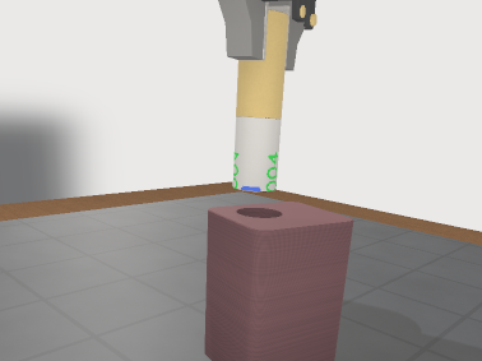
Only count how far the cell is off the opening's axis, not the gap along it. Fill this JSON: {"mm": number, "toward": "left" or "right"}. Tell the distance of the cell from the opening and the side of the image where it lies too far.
{"mm": 3, "toward": "left"}

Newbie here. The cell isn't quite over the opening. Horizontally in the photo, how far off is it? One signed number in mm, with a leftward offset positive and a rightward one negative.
+3 mm
